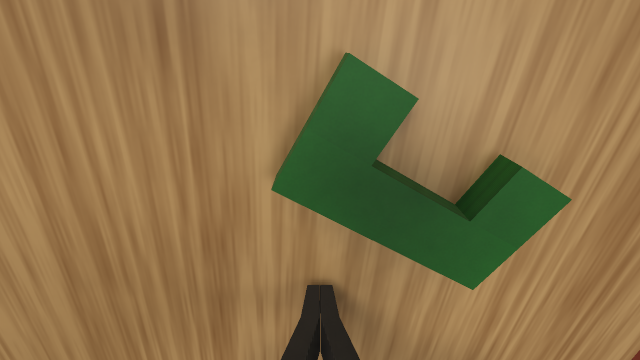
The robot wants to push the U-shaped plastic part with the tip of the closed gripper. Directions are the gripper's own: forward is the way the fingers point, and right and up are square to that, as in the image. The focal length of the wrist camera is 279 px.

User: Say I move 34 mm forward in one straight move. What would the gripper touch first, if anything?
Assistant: The table
